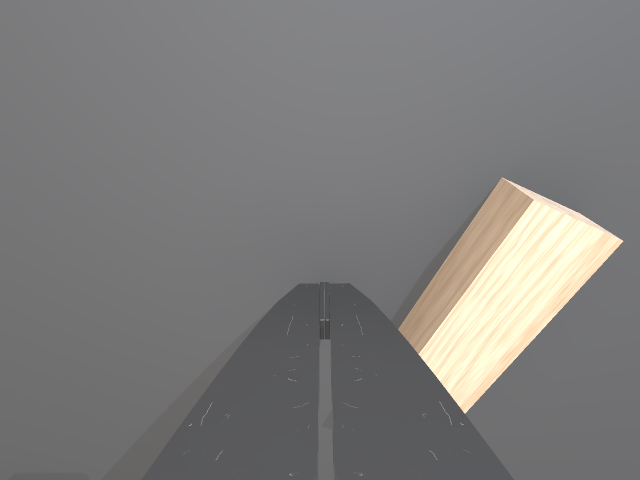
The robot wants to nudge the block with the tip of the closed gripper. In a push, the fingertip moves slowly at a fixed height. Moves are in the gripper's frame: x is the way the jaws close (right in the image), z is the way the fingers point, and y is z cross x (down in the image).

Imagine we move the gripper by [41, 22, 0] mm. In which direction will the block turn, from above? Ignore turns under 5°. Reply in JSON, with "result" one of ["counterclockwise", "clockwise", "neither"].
{"result": "counterclockwise"}

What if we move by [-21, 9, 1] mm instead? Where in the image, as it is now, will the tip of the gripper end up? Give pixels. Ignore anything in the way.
[264, 312]

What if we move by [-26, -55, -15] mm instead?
[206, 131]

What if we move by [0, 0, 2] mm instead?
[323, 287]
